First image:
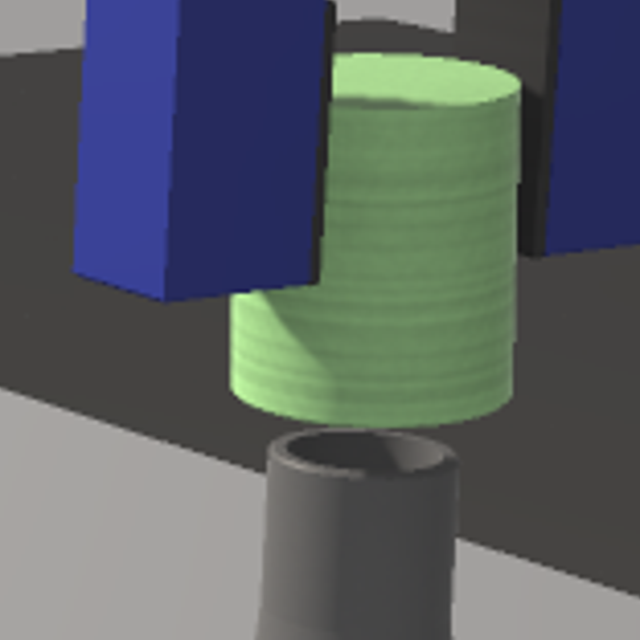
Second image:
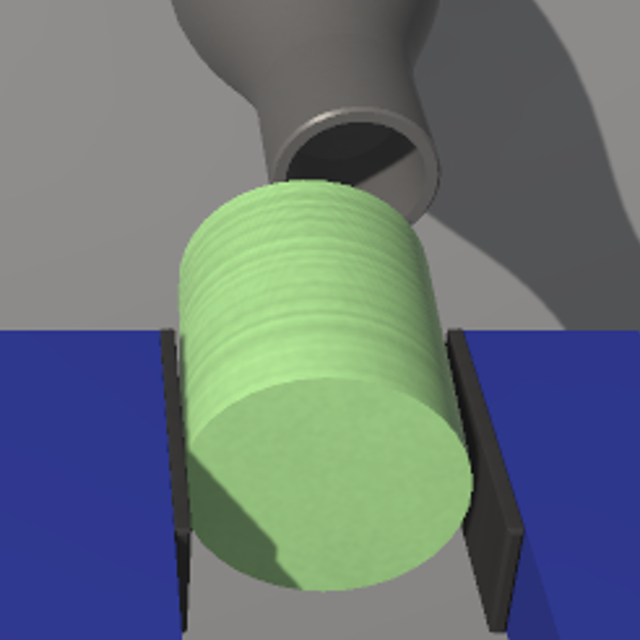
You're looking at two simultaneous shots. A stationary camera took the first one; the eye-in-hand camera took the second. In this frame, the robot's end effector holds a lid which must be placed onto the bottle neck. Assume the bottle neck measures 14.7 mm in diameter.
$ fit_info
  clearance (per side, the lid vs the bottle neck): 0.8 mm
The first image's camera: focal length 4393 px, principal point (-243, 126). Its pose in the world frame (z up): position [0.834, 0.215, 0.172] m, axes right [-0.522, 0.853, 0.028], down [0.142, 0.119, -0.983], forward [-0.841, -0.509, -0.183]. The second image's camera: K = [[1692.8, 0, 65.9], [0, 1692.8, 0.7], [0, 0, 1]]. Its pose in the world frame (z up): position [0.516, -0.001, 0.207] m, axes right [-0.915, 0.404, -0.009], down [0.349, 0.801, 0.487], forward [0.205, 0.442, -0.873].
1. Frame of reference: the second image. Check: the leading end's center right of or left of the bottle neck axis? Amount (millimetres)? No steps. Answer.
6.1 mm left
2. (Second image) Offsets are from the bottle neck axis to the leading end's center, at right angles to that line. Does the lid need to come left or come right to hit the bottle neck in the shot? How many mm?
Right, 6.1 mm
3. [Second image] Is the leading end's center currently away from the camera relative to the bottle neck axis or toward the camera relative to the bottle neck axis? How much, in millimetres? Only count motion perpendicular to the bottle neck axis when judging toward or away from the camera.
4.3 mm away
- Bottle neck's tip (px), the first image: (364, 451)
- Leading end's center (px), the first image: (371, 390)
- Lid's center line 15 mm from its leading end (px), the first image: (374, 197)
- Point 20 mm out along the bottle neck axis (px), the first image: (378, 198)
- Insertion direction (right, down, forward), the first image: [-0.03, 0.98, 0.18]
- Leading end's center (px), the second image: (302, 280)
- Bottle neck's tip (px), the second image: (355, 180)
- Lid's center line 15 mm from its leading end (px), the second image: (315, 403)
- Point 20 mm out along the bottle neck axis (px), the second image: (392, 333)
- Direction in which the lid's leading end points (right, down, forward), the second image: [0.06, -0.49, 0.87]
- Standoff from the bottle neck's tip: 6.6 mm
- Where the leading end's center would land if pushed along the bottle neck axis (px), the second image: (294, 232)
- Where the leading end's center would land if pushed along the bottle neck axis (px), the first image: (366, 475)
